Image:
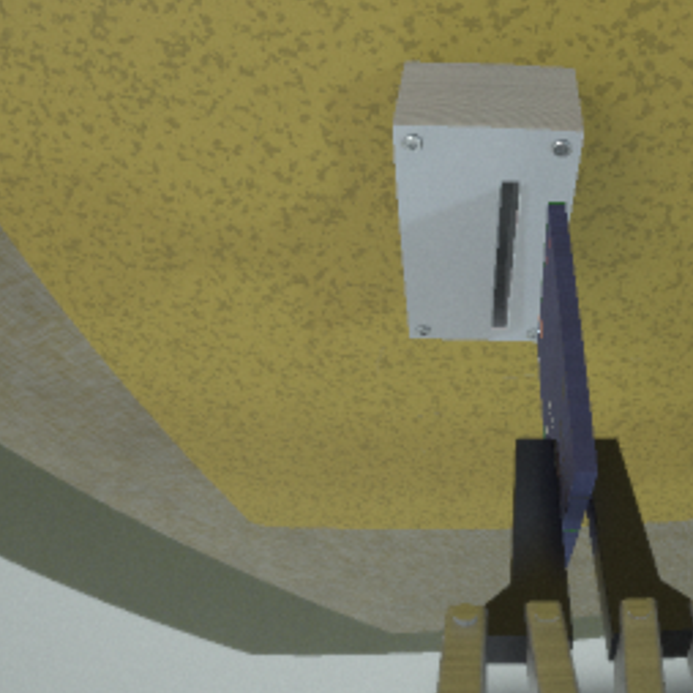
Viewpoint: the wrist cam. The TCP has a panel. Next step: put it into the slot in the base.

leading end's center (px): (549, 282)
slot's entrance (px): (504, 263)
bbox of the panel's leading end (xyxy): [537, 201, 565, 346]
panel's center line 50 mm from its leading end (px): (562, 426)
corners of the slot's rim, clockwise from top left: (501, 182), (520, 183), (506, 328), (491, 328)
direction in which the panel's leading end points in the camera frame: [-0.03, -0.82, 0.57]
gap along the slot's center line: 11.9 mm
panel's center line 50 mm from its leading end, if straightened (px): (557, 424)
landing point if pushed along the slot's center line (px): (547, 254)

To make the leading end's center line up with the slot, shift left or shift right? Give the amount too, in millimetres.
left, 14.1 mm

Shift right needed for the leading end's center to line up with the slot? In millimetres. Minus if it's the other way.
-14.1
